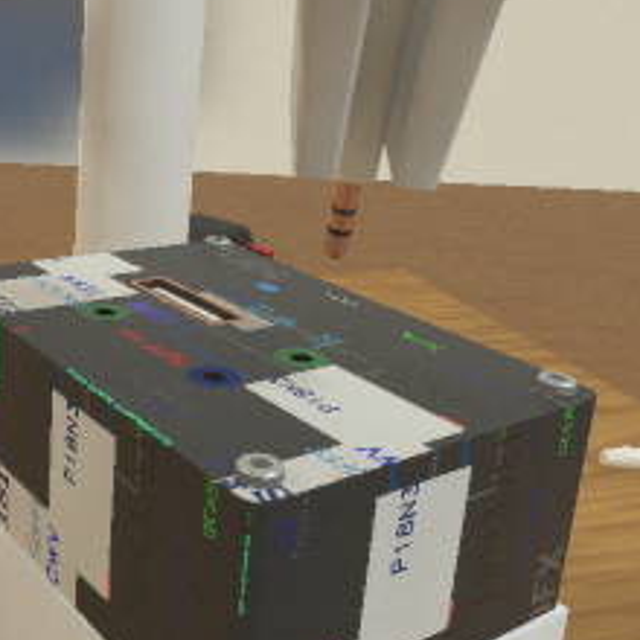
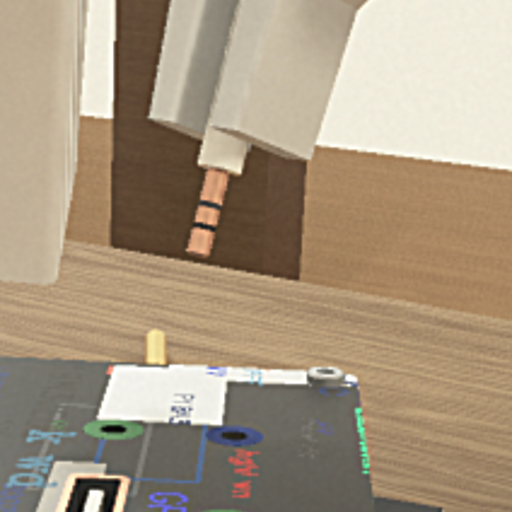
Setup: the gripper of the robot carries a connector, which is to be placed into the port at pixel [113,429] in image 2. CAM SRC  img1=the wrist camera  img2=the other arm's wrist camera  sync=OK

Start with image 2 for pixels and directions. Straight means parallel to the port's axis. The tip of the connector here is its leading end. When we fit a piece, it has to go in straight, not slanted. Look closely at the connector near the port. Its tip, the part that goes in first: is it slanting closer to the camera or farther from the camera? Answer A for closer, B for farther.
A
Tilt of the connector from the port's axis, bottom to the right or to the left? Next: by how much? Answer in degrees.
Left, 12 deg
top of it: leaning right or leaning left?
right
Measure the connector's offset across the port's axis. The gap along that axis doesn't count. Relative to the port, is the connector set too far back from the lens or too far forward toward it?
Too far back from the lens, 15.3 mm.
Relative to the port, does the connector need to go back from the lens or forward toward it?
Forward toward the lens, 15.3 mm.
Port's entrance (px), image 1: (301, 358)
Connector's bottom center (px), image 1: (334, 253)
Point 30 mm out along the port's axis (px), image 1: (319, 185)
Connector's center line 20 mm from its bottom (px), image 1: (359, 131)
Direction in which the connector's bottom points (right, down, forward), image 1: [-0.07, 0.81, 0.58]
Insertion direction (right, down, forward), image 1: [-0.06, 0.96, 0.26]
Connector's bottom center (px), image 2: (197, 256)
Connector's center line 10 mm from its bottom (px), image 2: (212, 194)
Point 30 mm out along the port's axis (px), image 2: (117, 238)
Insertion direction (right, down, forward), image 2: [-0.01, 0.94, 0.34]
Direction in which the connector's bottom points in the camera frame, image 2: [-0.24, 0.97, 0.07]
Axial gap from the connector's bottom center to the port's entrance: 23.9 mm
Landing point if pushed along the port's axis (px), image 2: (191, 399)
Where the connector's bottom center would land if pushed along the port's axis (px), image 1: (317, 406)
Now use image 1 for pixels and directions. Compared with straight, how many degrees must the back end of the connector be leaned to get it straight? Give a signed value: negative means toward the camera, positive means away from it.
+20°
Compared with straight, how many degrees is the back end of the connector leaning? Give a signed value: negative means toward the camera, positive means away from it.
-20°
